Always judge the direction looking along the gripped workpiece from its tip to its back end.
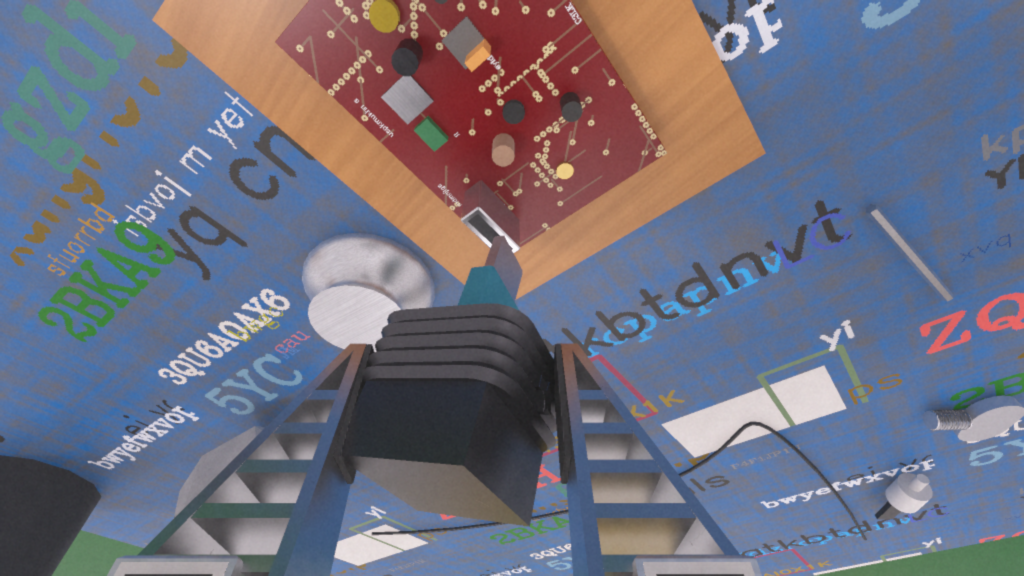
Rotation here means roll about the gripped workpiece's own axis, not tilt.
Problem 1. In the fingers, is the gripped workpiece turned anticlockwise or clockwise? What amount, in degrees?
Clockwise, 22 degrees

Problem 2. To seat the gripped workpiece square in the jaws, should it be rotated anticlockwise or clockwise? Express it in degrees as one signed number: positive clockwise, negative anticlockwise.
-22
